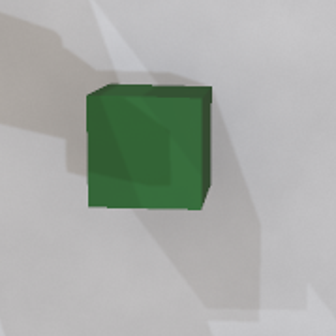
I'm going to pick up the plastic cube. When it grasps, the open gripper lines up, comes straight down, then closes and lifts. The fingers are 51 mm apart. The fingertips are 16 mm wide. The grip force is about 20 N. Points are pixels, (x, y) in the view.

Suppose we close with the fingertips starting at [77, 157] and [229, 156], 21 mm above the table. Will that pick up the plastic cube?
Yes
